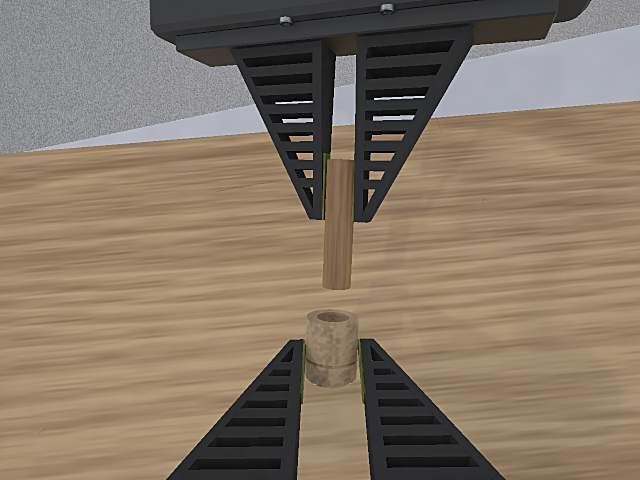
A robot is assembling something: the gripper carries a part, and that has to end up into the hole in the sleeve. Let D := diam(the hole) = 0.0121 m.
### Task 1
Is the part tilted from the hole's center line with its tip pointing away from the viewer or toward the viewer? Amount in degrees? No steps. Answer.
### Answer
0 degrees
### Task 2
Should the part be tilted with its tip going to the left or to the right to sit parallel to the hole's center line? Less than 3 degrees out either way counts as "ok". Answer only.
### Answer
ok
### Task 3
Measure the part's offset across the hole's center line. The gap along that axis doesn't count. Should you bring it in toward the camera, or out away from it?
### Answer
In toward the camera
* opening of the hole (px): [332, 316]
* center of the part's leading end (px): [336, 286]
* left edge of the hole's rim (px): [316, 316]
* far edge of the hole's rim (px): [333, 312]
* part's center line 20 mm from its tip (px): [338, 234]
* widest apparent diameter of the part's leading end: 28 px
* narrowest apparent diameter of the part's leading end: 7 px
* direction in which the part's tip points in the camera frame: [-0.04, 0.99, 0.14]
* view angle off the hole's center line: 72 degrees
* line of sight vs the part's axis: 76 degrees
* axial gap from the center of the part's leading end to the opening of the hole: 11.0 mm
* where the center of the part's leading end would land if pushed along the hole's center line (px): [335, 314]
